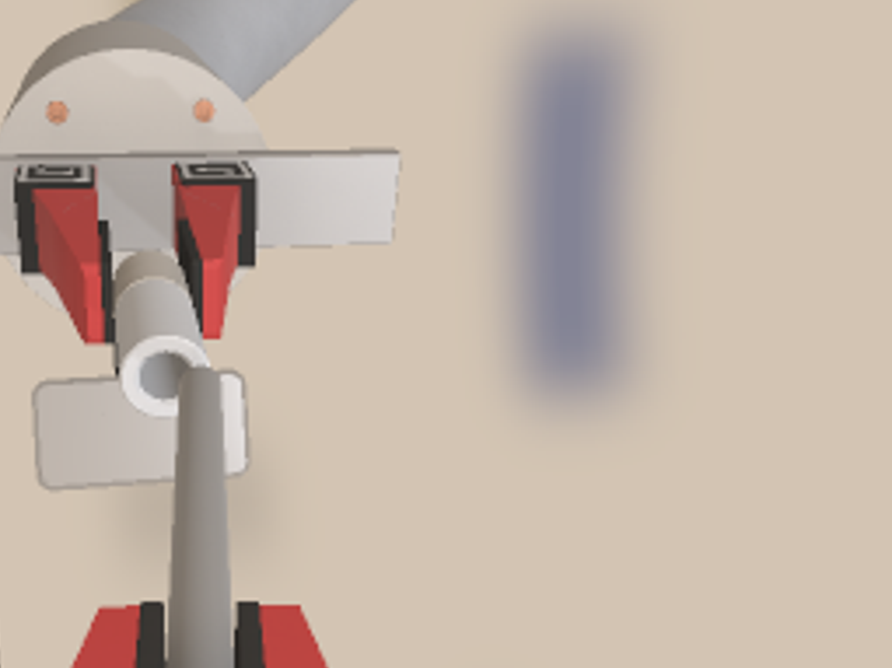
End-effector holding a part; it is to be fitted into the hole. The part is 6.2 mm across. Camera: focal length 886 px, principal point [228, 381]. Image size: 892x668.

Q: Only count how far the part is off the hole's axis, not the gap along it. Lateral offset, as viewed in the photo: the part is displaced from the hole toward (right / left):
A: Right

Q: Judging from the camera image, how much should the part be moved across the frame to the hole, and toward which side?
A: 4.8 mm toward the left

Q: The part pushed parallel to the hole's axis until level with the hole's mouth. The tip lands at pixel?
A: [198, 376]

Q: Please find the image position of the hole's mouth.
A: [165, 378]

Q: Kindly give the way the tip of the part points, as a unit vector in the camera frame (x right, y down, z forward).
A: [-0.03, -0.46, 0.89]

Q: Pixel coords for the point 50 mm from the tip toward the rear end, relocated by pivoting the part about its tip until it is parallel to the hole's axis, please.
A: [259, 619]

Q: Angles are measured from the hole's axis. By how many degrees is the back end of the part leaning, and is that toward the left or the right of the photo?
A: 7°, toward the left.

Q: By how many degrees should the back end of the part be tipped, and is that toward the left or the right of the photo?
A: 7°, toward the right.

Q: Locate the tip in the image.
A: [200, 384]

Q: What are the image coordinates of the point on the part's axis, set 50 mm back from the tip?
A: [199, 626]

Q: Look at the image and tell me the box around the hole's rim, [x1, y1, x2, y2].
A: [139, 354, 191, 401]

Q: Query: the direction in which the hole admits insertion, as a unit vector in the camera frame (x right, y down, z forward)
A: [-0.14, -0.45, 0.88]

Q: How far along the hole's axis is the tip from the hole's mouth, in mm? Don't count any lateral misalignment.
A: 2.7 mm

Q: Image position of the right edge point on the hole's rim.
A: [191, 373]
